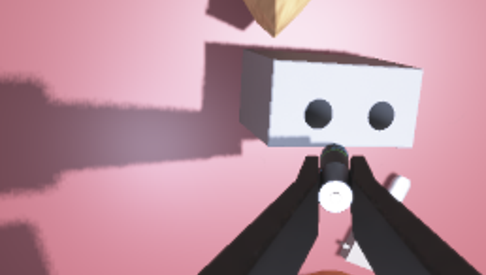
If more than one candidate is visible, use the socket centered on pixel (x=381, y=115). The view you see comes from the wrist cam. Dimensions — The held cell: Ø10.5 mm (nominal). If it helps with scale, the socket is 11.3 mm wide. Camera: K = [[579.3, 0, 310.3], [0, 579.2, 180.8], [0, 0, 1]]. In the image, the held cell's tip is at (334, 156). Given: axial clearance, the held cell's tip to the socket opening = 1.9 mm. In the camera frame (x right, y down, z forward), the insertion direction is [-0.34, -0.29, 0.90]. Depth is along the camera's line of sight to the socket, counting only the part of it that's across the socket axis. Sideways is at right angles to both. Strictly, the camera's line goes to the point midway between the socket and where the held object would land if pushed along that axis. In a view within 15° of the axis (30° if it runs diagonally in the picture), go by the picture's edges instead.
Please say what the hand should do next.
Tilt the held cell's back end 11° toward the top of the picture and 19° away from the viewer, pivoting on its leading end. Move the held cell 22 mm toward the top of the picture and 10 mm away from the viewer. Then slide it straight in.

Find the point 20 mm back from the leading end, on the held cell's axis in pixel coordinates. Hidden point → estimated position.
(334, 172)

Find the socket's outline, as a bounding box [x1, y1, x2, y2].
[367, 101, 394, 130]

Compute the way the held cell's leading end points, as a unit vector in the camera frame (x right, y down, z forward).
[0.03, -0.32, 0.95]

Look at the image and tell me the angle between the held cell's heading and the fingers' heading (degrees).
0

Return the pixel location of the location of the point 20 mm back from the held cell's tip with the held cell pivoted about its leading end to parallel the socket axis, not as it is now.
(356, 171)

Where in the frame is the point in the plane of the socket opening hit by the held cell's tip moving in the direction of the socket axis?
(332, 155)
